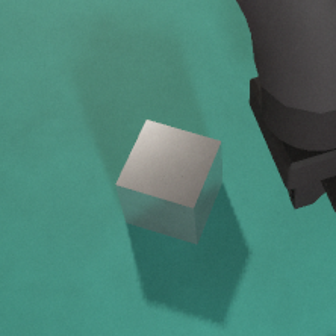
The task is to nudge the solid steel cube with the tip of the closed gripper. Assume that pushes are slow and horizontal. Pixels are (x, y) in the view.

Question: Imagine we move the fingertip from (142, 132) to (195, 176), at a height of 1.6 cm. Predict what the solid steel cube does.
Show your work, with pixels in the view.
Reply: In the view, it goes mostly right.
The center of mass is at (172, 183). Projected to the push's height, it's at (173, 191).
The push's line passes above the center of mass.
Pushing right, above the center of mass, turns it clockwise.
Answer: It slides, and turns clockwise by about 40° (seen from above).
